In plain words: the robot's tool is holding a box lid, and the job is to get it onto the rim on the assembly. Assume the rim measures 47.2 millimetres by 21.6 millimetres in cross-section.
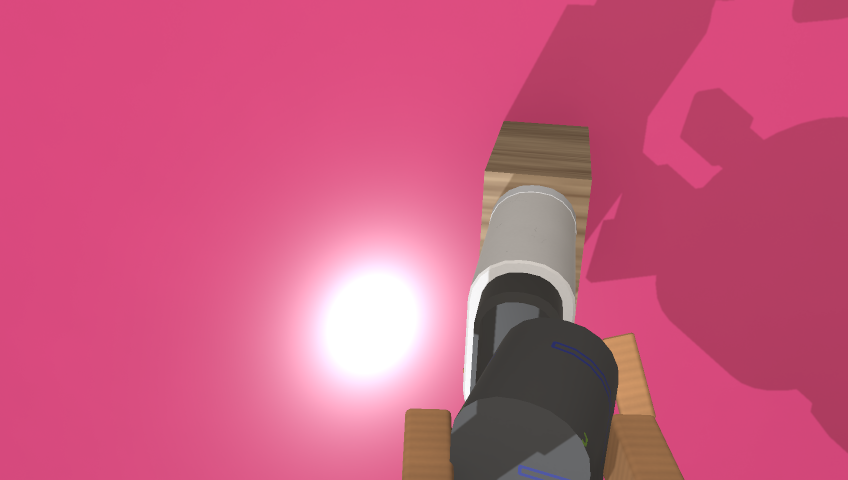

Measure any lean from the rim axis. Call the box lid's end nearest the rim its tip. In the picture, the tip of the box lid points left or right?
right

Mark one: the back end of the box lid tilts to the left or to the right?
left

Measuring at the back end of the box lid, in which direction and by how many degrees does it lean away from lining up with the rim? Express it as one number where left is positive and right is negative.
+12°

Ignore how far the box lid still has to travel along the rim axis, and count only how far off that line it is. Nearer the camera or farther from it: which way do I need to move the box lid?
Farther from it.

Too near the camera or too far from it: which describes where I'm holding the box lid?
Too near the camera.

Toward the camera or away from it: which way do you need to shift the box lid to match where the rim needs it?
Away

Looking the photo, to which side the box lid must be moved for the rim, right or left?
Left

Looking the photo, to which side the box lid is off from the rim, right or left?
Right

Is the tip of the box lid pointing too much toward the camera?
Yes

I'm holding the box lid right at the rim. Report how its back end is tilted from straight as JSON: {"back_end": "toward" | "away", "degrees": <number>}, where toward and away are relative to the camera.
{"back_end": "away", "degrees": 2}
